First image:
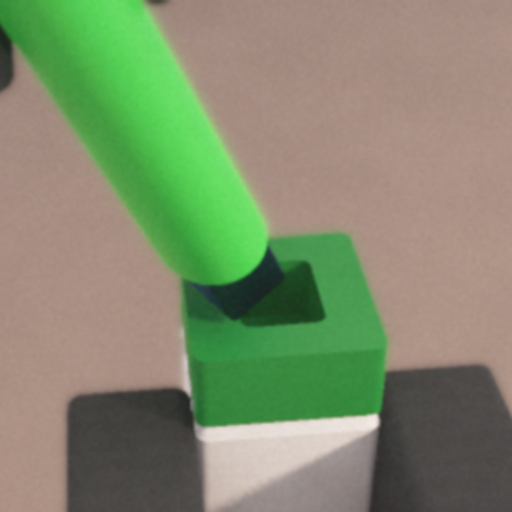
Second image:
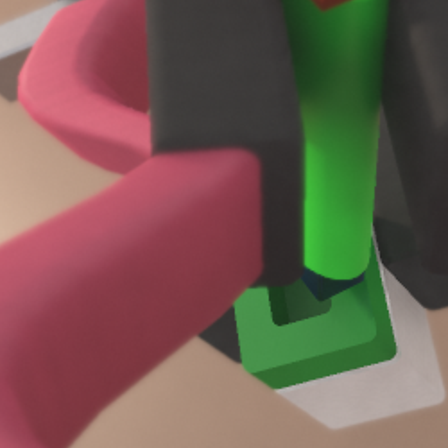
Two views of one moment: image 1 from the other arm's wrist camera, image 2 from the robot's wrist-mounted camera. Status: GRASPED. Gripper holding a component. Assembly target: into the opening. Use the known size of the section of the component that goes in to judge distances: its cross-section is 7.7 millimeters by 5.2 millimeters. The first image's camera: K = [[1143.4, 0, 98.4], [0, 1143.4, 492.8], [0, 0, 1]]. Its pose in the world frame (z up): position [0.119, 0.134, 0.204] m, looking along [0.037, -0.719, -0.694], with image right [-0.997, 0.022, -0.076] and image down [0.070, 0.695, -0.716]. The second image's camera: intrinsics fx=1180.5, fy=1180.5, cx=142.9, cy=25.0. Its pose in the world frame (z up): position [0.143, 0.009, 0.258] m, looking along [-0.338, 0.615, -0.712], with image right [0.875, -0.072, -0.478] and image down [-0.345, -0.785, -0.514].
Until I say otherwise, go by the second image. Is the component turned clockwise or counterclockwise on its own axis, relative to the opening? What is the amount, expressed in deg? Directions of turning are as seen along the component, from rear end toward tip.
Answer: counterclockwise, 25 deg

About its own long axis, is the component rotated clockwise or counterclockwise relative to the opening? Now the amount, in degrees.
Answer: counterclockwise, 25 deg

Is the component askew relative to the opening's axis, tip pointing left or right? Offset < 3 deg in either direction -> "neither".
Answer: left

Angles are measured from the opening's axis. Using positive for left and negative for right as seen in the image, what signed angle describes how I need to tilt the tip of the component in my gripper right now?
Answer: -23°

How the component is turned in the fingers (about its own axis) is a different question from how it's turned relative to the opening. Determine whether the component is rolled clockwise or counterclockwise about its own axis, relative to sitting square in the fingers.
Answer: counterclockwise

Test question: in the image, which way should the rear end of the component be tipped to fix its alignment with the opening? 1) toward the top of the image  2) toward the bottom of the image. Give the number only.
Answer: 2

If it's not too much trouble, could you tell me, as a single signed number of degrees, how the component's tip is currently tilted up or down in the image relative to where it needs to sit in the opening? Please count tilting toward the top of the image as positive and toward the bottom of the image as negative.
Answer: -14°
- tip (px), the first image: (234, 277)
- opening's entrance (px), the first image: (276, 292)
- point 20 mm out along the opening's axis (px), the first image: (284, 28)
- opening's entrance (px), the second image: (295, 278)
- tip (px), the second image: (320, 264)
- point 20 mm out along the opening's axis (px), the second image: (209, 201)
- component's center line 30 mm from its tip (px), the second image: (326, 39)
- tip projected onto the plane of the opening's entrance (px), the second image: (326, 270)
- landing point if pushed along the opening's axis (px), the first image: (234, 295)
